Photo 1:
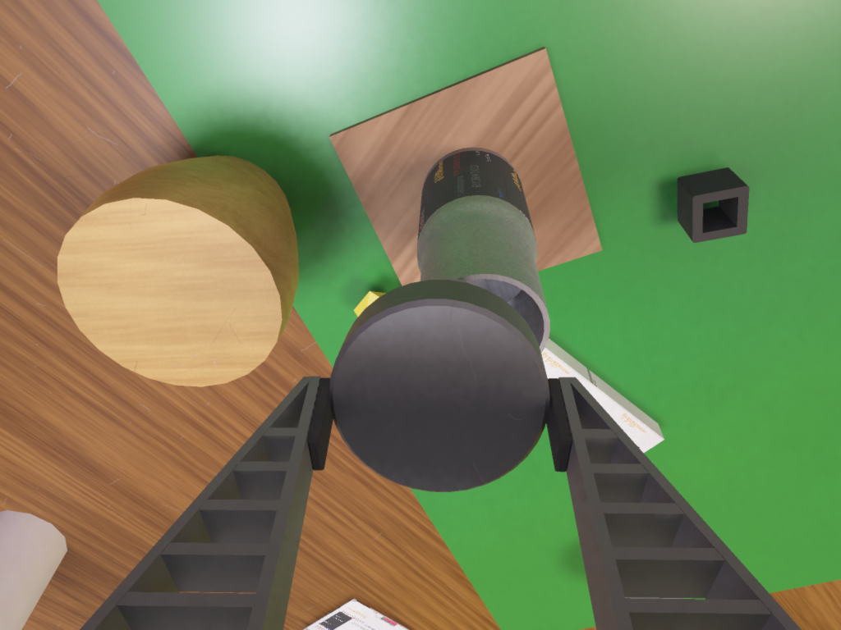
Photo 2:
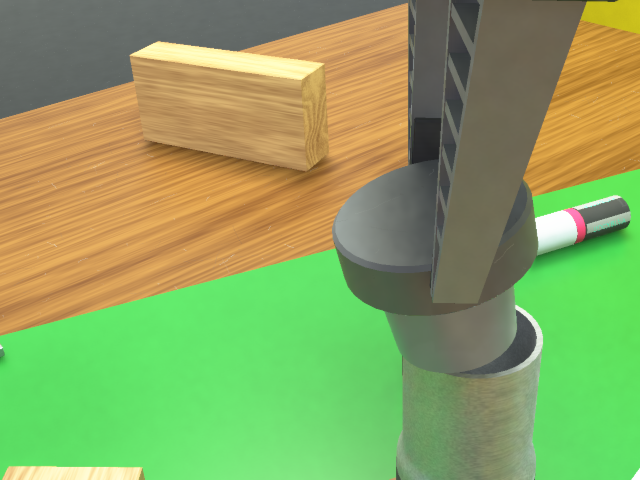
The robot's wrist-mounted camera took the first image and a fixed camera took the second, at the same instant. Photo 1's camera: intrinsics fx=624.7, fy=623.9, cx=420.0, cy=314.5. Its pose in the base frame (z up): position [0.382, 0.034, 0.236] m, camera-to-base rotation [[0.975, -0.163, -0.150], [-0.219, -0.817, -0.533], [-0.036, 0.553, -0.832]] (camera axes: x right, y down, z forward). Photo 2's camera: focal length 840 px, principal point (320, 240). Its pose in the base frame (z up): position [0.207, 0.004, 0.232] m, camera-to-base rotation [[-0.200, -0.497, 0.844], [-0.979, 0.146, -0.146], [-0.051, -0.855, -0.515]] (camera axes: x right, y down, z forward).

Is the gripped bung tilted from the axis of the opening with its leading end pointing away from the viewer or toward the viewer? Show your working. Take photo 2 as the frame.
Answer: If it were straight, the gripped bung would be seen about 53° from end-on
It's seen about 50° from end-on
Its tail end leans 53 - 50 = 3° toward the viewer, so its leading end points away from the viewer
=> away

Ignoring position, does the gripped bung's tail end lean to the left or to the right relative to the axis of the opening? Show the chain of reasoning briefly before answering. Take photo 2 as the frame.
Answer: Leading end at (455, 330)
30 mm back along its center line: (433, 230)
If it were straight, that would be at (459, 224)
The difference has a component of 25.7 px to the left
At about 4.48 px/mm, that's 25.7 / 4.48 = 5.7 mm
Its tail end leans asin(5.7 / 30) = 11° that way, so its leading end points to the right
=> left

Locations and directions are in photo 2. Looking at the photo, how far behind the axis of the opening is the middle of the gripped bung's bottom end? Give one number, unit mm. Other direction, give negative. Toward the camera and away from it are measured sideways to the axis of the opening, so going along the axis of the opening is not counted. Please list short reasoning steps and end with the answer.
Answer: Photo 2: leading end at (455, 330), opening at (471, 333)
Photo 1: leading end at (444, 332), opening at (483, 331)
Let g be the gap along the axis, d the offset away from photo 2's camera, and s the offset to the right in photo 2
s ≈ -4.1 mm
In photo 2 it looks 0.3 mm out along the axis: 0.8 g + 0.61 d + 0.01 s = 0.3
In photo 1 it looks -9.7 mm across the axis (right is positive): 0.96 d - 0.27 s = -9.7
Solving: g = 9.0 mm, d = -11.3 mm
=> -11.3
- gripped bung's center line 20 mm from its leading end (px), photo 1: (441, 368)
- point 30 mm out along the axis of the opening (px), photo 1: (489, 405)
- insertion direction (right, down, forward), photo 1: [0.04, -0.55, 0.83]
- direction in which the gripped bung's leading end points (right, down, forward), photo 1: [0.07, -0.37, 0.92]
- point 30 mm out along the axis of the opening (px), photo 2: (477, 234)
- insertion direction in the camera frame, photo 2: [0.05, 0.86, 0.52]
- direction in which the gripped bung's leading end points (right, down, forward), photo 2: [0.25, 0.81, 0.53]
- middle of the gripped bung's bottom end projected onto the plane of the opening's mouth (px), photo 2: (454, 359)
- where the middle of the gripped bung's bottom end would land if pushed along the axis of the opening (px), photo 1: (444, 313)
